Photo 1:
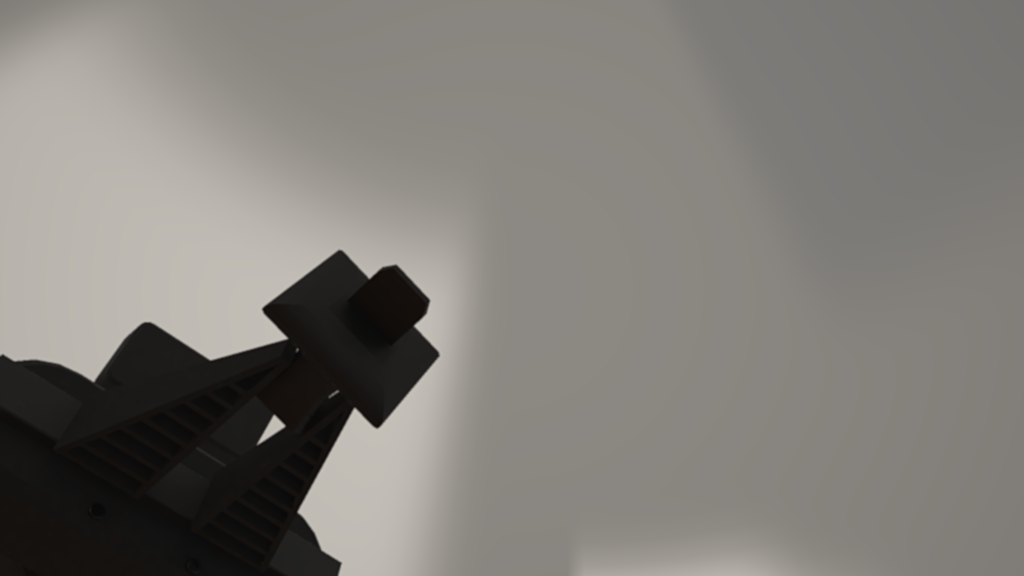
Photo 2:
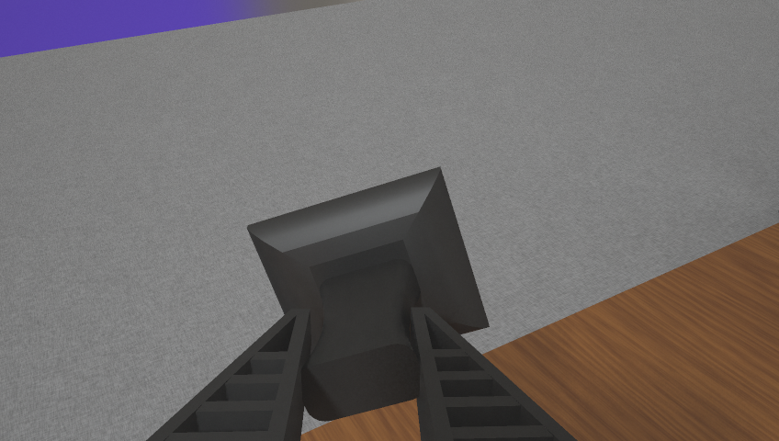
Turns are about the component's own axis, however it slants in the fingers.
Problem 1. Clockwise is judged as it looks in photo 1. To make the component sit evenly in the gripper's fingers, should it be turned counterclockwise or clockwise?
counterclockwise
